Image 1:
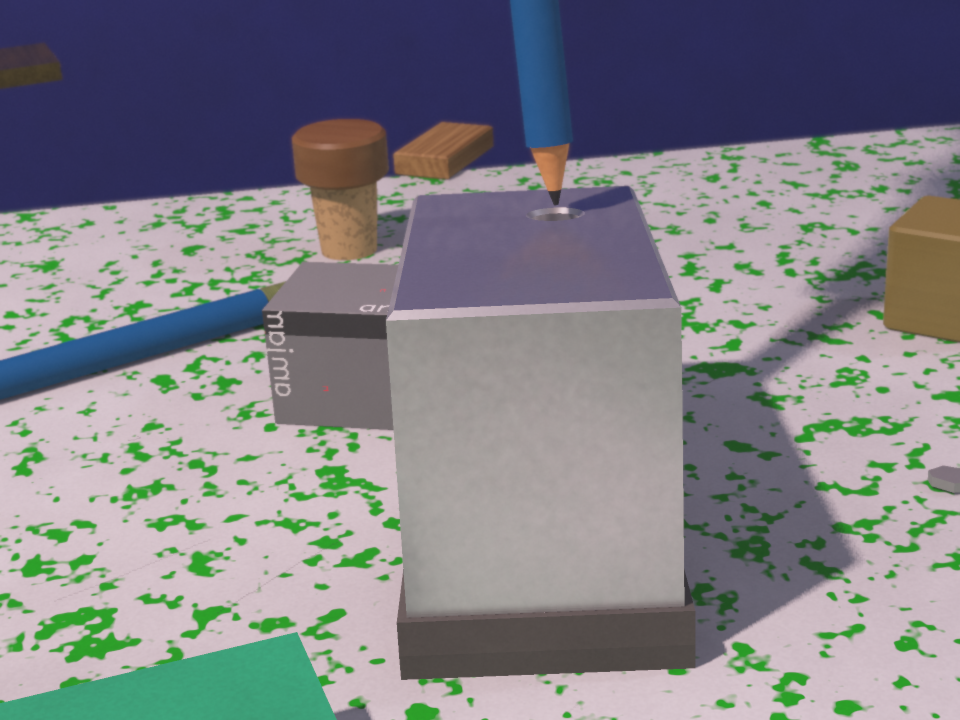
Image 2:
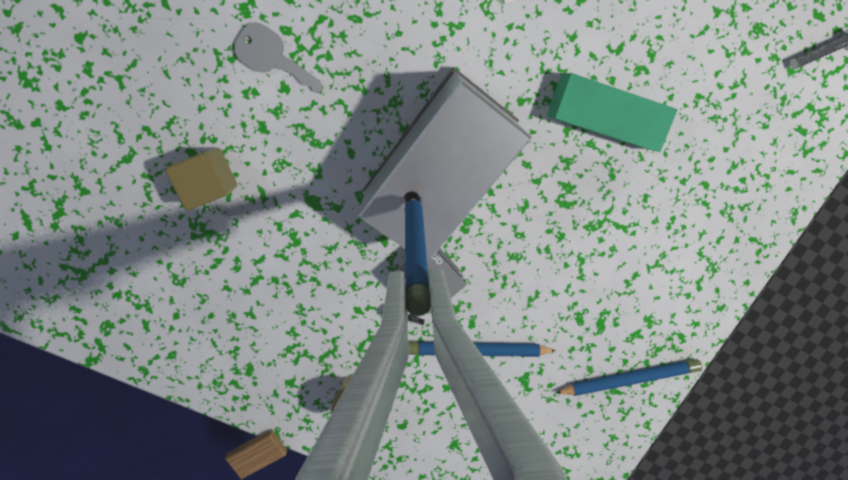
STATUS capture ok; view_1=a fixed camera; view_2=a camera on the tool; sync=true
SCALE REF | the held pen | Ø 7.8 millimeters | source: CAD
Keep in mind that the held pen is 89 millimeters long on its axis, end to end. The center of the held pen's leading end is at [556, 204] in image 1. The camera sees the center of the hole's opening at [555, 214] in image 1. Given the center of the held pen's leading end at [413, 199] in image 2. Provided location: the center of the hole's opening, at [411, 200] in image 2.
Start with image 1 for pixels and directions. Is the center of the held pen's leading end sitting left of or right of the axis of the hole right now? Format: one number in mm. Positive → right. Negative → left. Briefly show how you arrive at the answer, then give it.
Leading end at [556, 204], hole at [555, 214]
Gap along the axis ≈ 1.9 mm
Pushed straight in, it lands at [556, 216]
Its miss has a component of 1.2 px right
Scale that way ≈ 6.01 px/mm
Offset = 1.2 / 6.01 = 0.2 mm
=> 0.2
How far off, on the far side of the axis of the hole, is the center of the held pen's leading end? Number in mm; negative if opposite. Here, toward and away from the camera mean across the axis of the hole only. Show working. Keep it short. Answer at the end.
Image 1: leading end at [556, 204], hole at [555, 214]
Image 2: leading end at [413, 199], hole at [411, 200]
Let g be the gap along the axis, d the offset away from image 1's camera, and s the offset to the right in image 1
s ≈ 0.2 mm
In image 1 it looks 1.5 mm out along the axis: 0.97 g + 0.22 d = 1.5
In image 2 it looks -0.6 mm out along the axis: 0.29 g + 0.76 d - 0.58 s = -0.6
Solving: g = 1.9 mm, d = -1.3 mm
=> -1.3
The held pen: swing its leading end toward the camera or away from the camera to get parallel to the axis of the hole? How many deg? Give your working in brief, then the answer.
Leading end at [556, 204]
20 mm back along its center line: [543, 83]
If it were straight, that would be at [551, 83]
The difference has a component of 1.0 px away from the camera
At about 0.9 px/mm, that's 1.0 / 0.9 = 1.1 mm
Its back end leans asin(1.1 / 20) = 3° that way, so its leading end points toward the camera
=> Away, 3 degrees
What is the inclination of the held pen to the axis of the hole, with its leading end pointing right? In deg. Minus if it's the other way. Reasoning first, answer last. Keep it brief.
Leading end at [556, 204]
20 mm back along its center line: [543, 83]
If it were straight, that would be at [551, 83]
The difference has a component of 8.8 px left
At about 6.17 px/mm, that's 8.8 / 6.17 = 1.4 mm
Its back end leans asin(1.4 / 20) = 4° that way, so its leading end points right
=> 4
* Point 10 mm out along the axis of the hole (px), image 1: [553, 154]
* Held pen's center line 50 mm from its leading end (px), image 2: [415, 249]
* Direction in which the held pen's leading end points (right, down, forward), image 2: [-0.04, -0.44, 0.90]
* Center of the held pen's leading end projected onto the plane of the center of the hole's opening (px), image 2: [413, 198]
